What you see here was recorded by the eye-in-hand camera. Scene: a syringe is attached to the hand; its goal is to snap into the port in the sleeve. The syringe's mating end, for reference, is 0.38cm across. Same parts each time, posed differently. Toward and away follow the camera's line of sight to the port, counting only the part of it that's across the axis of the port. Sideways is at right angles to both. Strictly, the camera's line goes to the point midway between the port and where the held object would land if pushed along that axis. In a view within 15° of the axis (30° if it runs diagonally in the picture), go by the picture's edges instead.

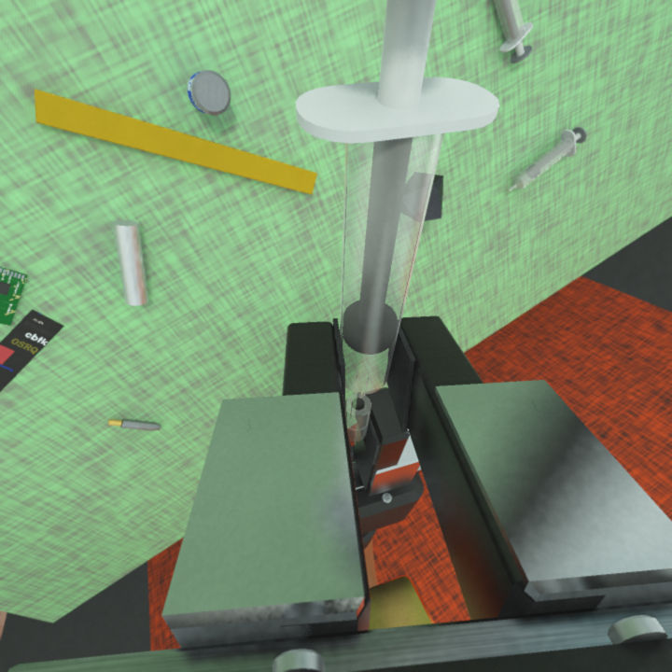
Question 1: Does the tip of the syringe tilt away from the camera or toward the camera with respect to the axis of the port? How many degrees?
0°

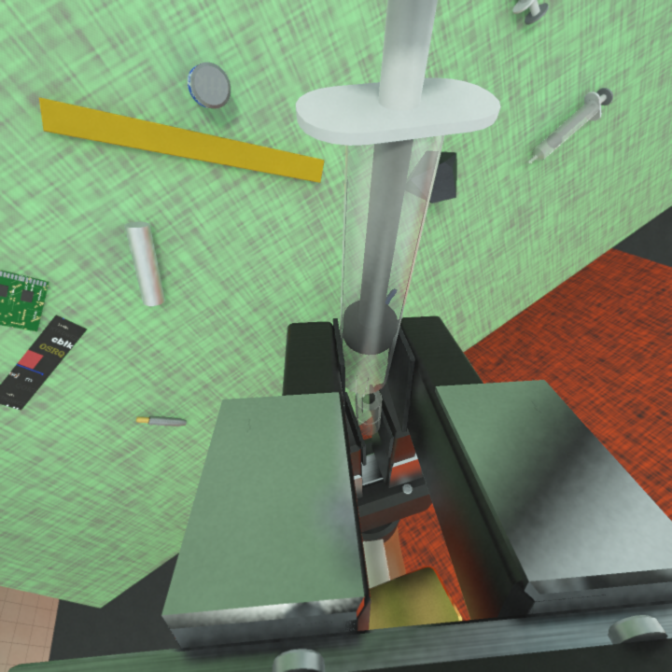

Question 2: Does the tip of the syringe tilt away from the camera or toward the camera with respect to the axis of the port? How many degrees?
Toward, 2°

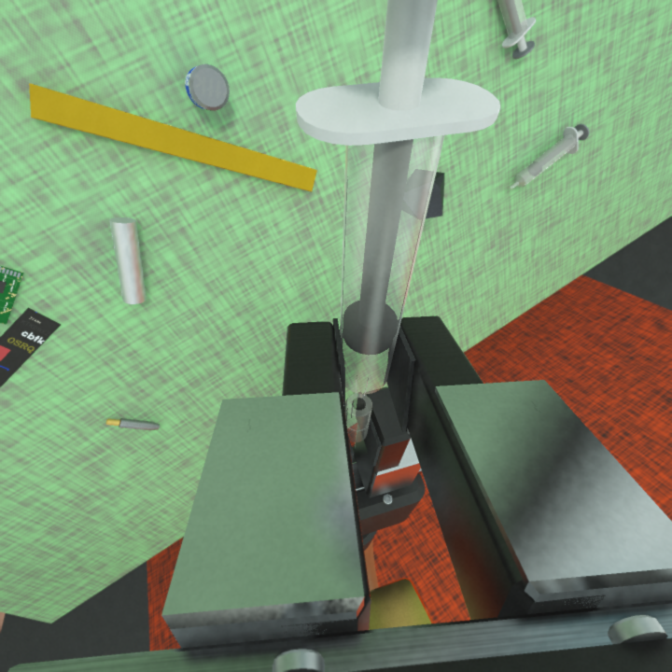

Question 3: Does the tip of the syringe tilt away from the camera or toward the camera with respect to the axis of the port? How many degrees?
0°

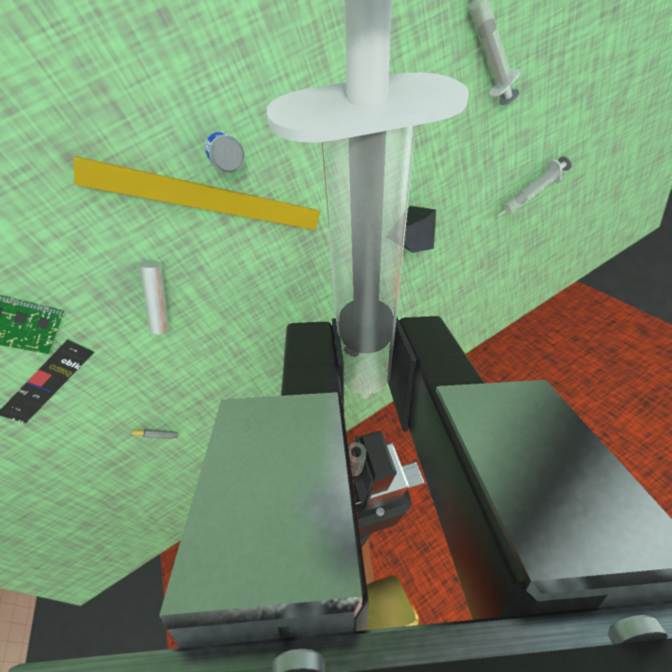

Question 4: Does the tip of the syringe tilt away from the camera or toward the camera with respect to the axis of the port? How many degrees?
Toward, 3°

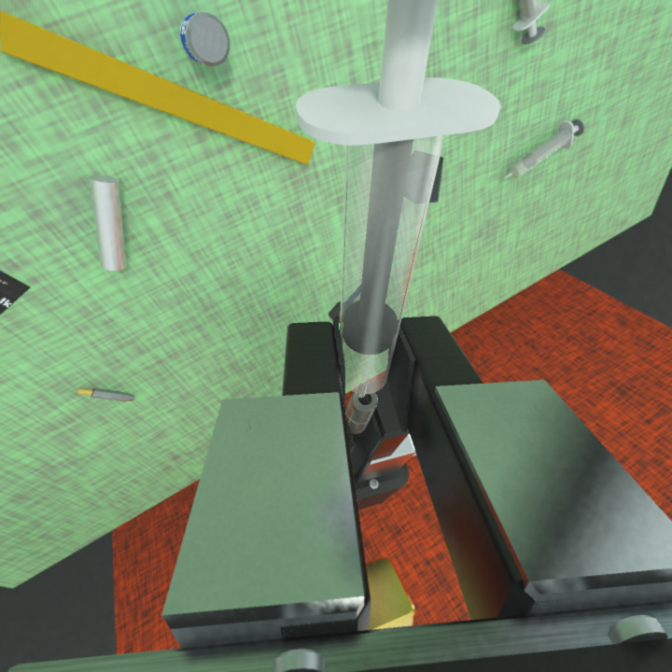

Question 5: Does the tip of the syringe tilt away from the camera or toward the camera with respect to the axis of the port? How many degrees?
Toward, 2°

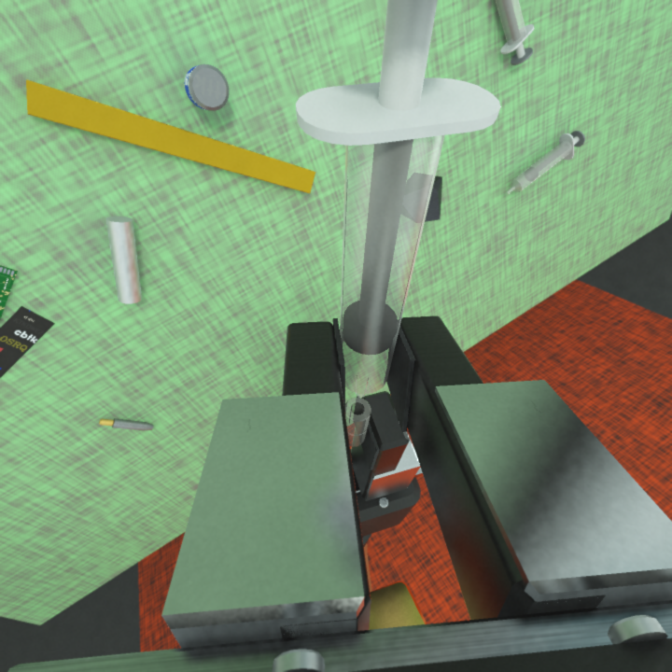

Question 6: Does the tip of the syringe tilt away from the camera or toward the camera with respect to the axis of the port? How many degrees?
0°
